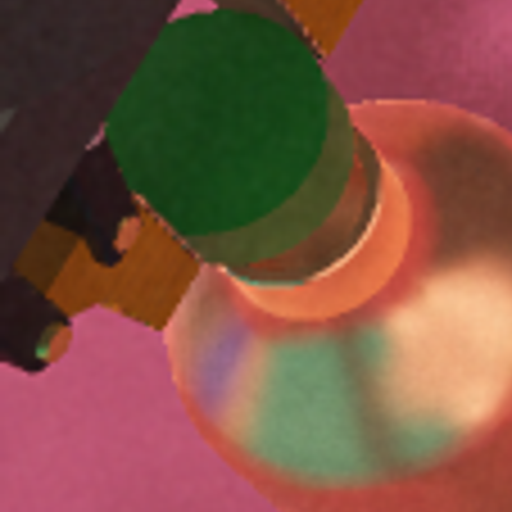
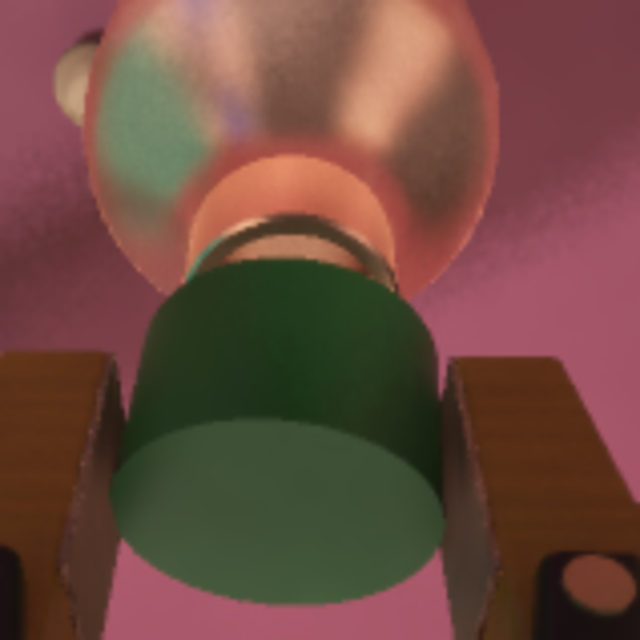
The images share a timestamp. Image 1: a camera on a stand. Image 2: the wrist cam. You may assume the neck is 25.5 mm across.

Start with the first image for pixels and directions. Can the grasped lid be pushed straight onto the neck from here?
No. Tilt the grasped lid's rear end 7.4° to the left and 7.2° toward the top of the picture, pivoting on its leading end. Move the grasped lid 2.7 mm to the right and 1.0 mm toward the bottom of the picture. Then push it straight on.
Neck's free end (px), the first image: (290, 198)
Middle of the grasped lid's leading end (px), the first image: (240, 155)
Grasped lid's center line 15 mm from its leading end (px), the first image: (216, 128)
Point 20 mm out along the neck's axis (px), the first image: (244, 145)
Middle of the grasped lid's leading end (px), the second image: (290, 370)
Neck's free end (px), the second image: (290, 316)
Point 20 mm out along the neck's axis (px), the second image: (290, 432)
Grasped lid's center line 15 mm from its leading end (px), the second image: (278, 490)
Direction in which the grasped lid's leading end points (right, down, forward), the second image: [0.07, -0.80, 0.59]
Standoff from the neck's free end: 13.7 mm
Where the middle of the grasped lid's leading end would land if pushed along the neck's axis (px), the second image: (290, 295)
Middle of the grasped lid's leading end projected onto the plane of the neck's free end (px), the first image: (272, 191)
